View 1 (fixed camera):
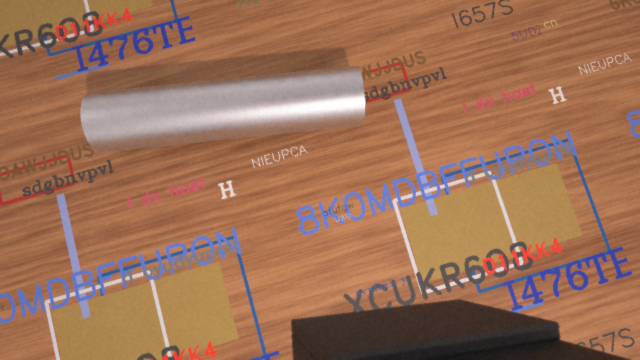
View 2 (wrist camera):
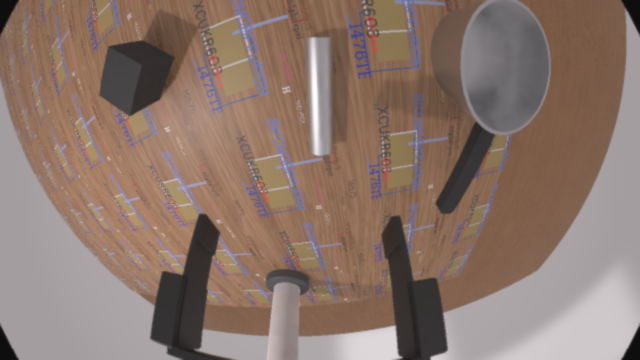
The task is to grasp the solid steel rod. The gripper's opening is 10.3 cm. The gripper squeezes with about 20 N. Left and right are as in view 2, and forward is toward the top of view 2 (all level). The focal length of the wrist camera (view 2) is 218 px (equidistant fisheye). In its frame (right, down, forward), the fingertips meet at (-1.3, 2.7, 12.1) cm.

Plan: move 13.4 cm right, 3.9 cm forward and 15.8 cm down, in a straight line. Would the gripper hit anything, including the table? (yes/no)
yes

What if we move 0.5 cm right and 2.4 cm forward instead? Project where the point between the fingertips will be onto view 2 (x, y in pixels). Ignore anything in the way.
(303, 193)

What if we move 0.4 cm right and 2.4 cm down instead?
(305, 199)

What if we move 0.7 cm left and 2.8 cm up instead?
(279, 268)

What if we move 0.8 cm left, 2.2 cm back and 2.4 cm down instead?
(290, 223)

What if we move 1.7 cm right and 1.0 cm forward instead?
(327, 214)

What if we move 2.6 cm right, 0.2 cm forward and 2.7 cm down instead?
(339, 193)

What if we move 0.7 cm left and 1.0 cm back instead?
(286, 237)
